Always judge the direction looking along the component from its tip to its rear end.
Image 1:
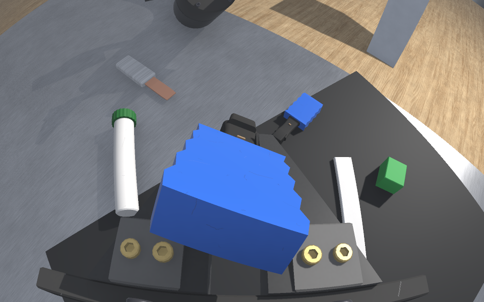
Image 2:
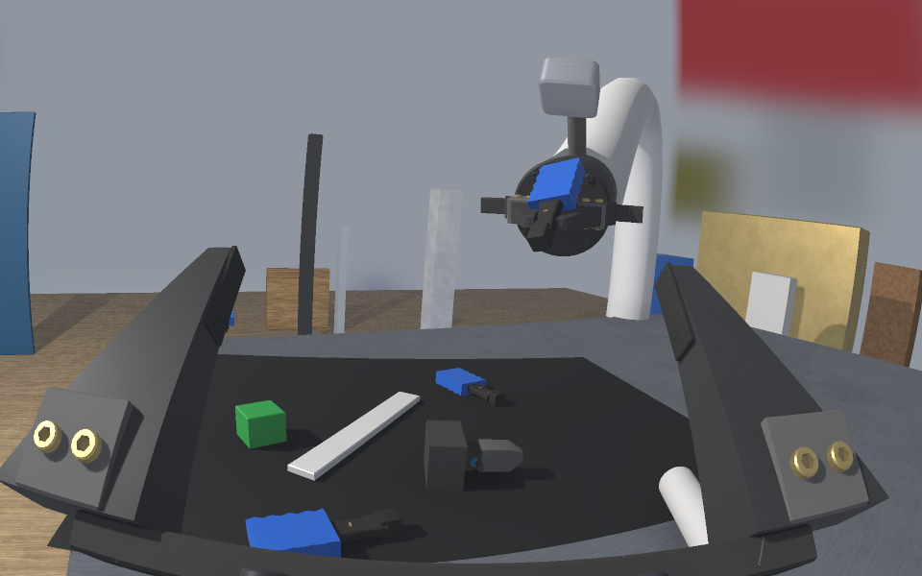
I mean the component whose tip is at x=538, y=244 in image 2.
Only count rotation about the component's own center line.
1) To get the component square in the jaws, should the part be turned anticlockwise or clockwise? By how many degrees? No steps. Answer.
clockwise, 19°
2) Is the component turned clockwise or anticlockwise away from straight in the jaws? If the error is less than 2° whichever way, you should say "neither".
anticlockwise
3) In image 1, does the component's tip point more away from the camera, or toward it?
away
